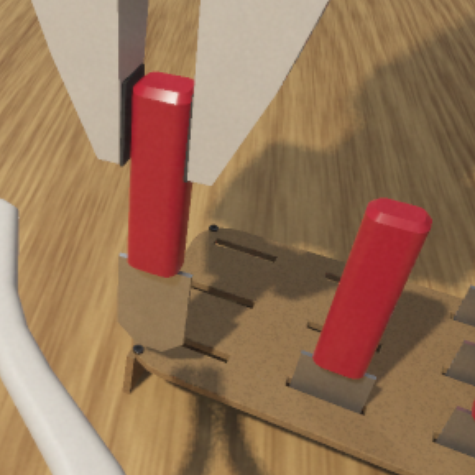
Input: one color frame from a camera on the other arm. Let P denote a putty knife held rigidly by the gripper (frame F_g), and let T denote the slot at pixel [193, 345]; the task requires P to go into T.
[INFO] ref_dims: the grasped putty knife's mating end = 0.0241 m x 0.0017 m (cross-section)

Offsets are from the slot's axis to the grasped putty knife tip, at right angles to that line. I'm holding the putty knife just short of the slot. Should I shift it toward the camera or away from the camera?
I should shift it away from the camera.

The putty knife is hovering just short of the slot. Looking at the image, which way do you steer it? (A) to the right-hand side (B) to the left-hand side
A

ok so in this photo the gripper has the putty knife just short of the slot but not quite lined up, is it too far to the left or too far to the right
too far to the left

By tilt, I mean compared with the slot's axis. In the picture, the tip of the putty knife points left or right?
right

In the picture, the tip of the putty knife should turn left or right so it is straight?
left

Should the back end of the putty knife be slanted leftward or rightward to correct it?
It should be slanted rightward.

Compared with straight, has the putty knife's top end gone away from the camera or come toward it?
Toward

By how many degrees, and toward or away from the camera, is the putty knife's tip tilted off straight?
4 degrees, away from the camera.
